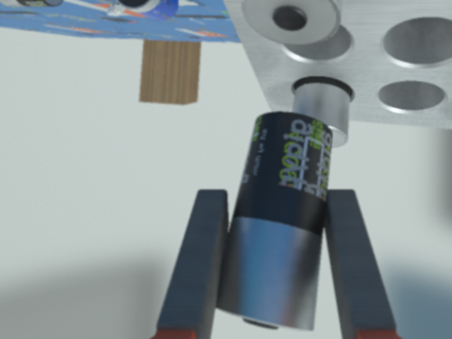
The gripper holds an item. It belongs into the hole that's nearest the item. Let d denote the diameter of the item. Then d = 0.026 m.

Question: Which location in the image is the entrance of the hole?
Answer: [314, 42]
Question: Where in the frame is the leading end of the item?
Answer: [293, 128]
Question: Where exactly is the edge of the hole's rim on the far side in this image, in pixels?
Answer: [311, 62]
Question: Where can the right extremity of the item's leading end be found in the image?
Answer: [332, 135]
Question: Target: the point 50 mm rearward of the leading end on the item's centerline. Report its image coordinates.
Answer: [261, 318]
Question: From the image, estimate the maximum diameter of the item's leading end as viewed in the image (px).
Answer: 79 px
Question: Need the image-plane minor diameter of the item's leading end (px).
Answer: 30 px
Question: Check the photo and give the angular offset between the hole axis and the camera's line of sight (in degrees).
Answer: 53°
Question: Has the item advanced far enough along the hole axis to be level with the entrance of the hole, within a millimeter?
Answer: No
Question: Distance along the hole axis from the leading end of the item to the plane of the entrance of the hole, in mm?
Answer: 35.1 mm
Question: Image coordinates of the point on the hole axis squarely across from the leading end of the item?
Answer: [302, 127]
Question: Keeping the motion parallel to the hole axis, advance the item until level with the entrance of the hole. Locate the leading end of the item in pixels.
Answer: [306, 44]
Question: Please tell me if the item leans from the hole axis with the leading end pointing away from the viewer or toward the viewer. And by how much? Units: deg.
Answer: 0°
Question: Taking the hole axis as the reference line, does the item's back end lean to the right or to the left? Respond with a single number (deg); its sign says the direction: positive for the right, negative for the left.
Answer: -1
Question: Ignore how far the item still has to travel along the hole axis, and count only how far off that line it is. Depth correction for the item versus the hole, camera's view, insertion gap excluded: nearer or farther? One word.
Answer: nearer
